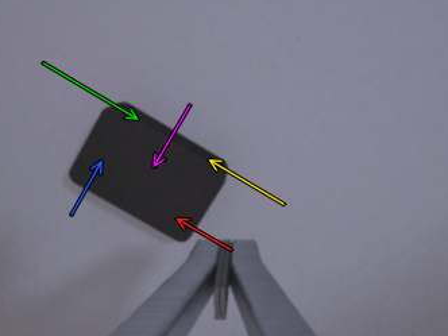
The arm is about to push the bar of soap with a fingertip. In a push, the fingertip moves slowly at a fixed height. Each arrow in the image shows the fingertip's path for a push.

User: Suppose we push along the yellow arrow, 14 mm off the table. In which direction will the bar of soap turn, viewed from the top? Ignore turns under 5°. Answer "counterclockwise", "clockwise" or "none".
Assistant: counterclockwise
